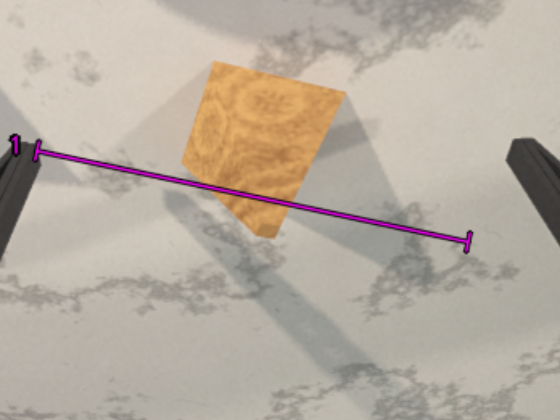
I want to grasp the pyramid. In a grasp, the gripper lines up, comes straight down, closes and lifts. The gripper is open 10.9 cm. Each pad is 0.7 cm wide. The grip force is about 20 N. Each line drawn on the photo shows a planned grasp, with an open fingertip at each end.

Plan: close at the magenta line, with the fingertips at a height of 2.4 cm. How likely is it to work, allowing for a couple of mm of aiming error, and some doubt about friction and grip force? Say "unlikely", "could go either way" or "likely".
likely
